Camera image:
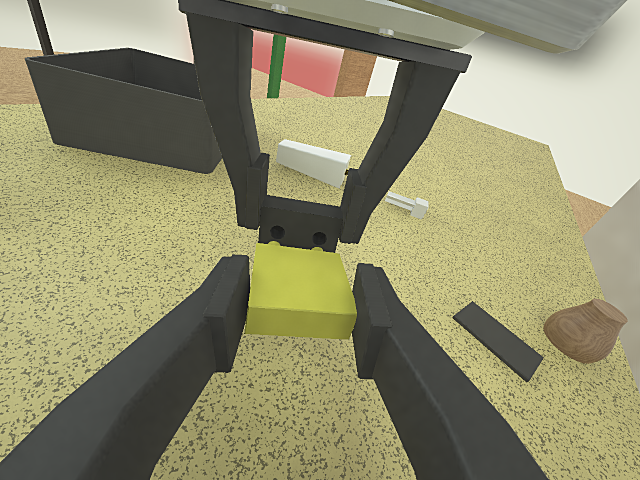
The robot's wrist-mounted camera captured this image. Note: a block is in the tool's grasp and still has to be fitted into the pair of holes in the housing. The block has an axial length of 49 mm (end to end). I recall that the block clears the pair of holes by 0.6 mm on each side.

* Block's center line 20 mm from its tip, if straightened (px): (292, 272)
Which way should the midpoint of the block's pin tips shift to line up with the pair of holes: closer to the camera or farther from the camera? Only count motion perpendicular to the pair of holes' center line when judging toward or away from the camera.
Closer
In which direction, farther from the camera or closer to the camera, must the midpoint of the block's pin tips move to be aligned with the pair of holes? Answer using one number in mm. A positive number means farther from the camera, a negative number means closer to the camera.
-3.8
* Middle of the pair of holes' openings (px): (298, 235)
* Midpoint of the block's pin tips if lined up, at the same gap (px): (297, 242)
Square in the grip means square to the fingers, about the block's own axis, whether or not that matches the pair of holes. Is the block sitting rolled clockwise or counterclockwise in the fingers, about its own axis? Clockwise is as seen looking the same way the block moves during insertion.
Clockwise
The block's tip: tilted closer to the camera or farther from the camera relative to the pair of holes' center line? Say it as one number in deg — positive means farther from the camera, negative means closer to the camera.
-1
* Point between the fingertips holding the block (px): (301, 284)
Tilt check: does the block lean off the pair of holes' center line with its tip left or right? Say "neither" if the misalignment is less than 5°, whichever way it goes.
Left
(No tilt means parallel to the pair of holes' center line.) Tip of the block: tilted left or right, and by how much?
Left by 7°
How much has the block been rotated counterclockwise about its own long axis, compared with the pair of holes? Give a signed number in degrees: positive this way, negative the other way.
-3
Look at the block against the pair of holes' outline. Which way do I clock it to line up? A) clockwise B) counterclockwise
B
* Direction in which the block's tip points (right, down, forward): [-0.13, -0.51, 0.85]
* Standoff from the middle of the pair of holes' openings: 7.5 mm
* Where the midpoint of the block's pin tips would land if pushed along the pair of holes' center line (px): (296, 241)
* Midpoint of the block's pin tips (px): (295, 249)
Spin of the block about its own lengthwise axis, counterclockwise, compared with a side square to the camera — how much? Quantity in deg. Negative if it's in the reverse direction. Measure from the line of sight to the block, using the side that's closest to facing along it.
-15
